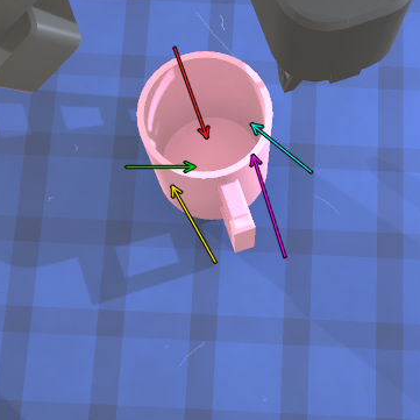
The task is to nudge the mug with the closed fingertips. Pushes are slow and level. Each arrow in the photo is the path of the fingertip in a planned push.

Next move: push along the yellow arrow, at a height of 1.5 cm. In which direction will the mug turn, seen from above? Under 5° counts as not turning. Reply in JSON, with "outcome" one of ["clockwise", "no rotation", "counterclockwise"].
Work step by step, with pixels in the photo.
The push goes from (215, 262) to (172, 186).
In the photo, it goes mostly up.
The center of mass is at (212, 155). Projected to the push's height, it's at (214, 167).
The push's line passes left of the center of mass.
Pushing up, left of the center of mass, turns it clockwise.
Answer: {"outcome": "clockwise"}
